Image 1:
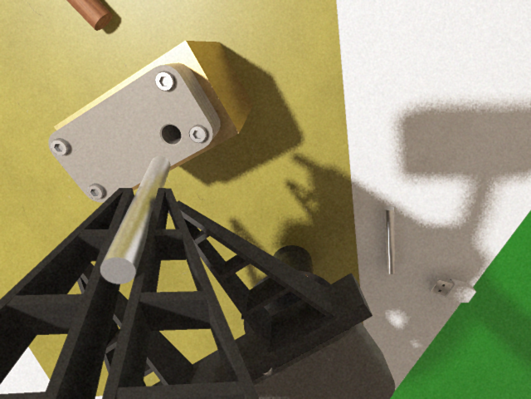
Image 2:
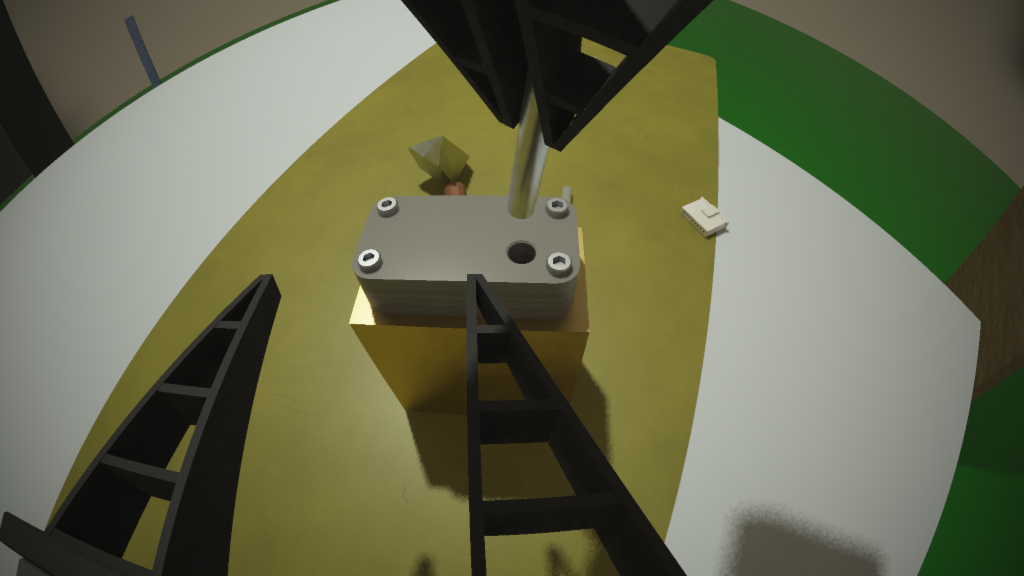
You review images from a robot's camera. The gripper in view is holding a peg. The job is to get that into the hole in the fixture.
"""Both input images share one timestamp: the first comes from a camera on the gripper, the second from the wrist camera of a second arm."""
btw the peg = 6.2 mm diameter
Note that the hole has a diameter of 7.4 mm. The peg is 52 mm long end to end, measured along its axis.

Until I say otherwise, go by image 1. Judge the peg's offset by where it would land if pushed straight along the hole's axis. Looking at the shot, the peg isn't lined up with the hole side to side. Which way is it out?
Right
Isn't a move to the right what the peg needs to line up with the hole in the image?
No
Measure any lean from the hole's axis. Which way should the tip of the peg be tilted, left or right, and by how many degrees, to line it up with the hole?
Right, 10 degrees
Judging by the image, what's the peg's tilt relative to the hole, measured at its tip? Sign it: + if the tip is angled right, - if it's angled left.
-10°
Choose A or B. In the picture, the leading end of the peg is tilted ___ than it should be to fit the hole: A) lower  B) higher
B
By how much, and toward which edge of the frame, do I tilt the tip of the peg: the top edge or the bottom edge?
3° toward the bottom edge
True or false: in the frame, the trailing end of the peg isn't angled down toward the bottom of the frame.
False
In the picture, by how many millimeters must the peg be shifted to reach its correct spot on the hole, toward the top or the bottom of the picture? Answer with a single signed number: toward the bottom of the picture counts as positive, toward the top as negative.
-4.6 mm
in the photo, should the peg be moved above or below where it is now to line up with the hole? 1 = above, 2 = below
1
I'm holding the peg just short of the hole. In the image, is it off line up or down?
down
